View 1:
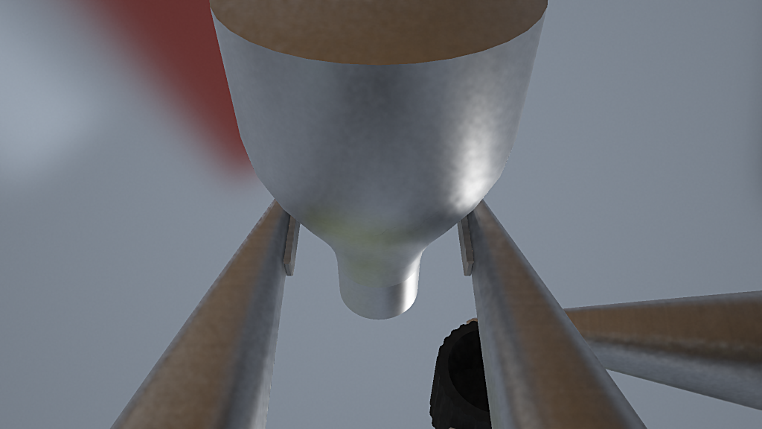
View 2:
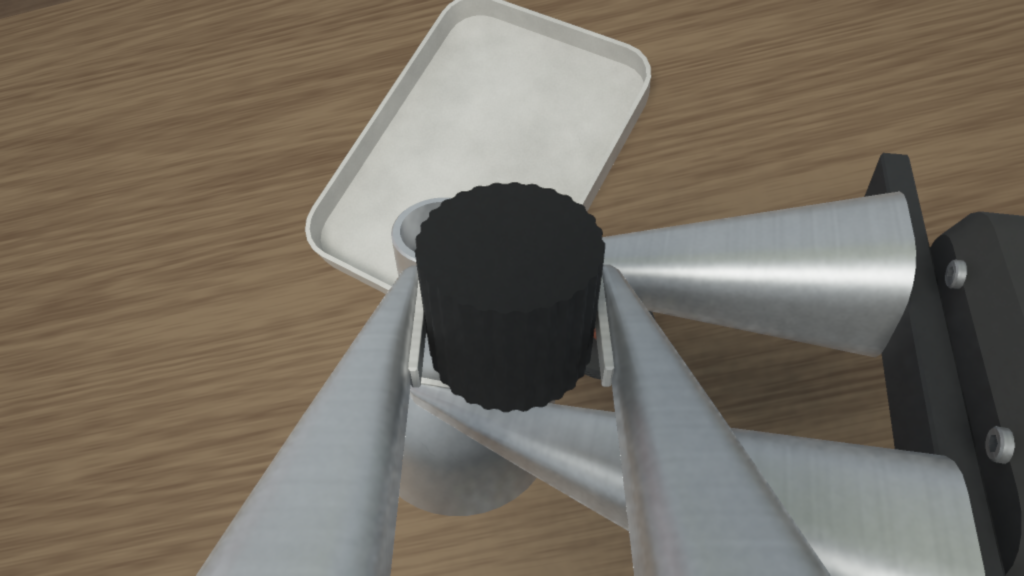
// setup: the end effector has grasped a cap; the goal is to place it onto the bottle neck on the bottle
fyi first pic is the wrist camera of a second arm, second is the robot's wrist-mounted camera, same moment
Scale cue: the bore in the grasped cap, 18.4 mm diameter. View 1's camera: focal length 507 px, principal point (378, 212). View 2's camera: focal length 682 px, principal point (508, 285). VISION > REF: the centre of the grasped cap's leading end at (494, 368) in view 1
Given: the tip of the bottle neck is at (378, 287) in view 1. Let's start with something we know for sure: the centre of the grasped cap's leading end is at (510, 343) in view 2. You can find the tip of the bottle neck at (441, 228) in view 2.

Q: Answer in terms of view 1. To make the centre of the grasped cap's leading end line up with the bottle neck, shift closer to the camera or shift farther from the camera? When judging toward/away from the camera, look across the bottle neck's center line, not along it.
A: farther
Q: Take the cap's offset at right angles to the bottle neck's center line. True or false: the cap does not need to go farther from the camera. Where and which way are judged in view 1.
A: False
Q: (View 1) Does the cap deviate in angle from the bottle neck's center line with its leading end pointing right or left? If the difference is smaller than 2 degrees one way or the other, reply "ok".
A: ok
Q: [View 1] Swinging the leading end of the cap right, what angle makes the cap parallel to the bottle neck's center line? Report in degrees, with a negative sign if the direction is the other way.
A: 0
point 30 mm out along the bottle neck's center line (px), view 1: (378, 356)
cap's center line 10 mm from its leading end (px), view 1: (486, 391)
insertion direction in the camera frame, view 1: [0.00, -0.71, -0.70]
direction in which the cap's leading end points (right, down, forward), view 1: [0.00, -0.71, -0.70]
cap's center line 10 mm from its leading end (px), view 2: (510, 295)
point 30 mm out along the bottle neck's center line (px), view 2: (424, 68)
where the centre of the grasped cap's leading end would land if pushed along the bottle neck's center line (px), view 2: (510, 353)
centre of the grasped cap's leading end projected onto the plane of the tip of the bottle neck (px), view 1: (495, 362)
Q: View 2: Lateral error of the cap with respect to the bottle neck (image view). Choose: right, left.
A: Right
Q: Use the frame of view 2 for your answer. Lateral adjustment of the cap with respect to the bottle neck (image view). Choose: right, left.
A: Left
